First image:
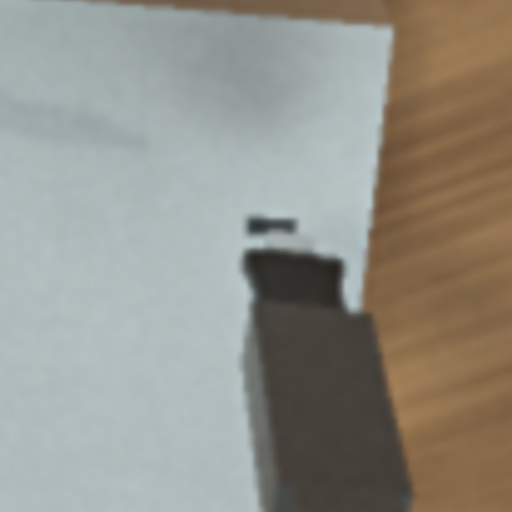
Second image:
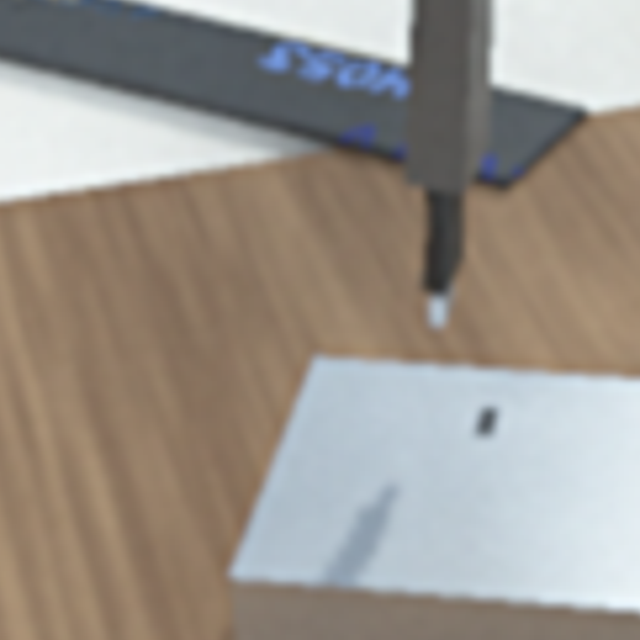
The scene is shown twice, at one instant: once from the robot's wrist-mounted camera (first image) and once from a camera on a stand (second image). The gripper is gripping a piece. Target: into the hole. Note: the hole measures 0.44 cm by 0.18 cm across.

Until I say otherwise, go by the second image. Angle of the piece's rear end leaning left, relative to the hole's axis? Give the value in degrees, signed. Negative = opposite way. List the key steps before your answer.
Tip at (441, 316)
30 mm back along its center line: (453, 3)
If it were straight, that would be at (430, 2)
The difference has a component of 22.1 px right
At about 12.42 px/mm, that's 22.1 / 12.42 = 1.8 mm
Its rear end leans asin(1.8 / 30) = 3° that way, so its tip points left
So: -3
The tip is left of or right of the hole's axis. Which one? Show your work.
Tip at (441, 316), hole at (487, 421)
Gap along the axis ≈ 10.7 mm
Pushed straight in, it lands at (444, 417)
Its miss has a component of 42.1 px left
Scale that way ≈ 11.25 px/mm
Offset = 42.1 / 11.25 = 3.7 mm
So: left
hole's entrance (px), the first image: (271, 227)
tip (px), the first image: (288, 238)
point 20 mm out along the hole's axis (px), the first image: (292, 337)
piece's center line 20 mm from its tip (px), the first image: (312, 372)
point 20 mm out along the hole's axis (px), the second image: (482, 227)
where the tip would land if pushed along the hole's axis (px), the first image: (277, 184)
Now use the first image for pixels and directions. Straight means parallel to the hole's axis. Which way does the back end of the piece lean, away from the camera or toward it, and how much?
Away from the camera, 3 degrees.
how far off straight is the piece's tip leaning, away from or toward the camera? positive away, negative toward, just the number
-3°
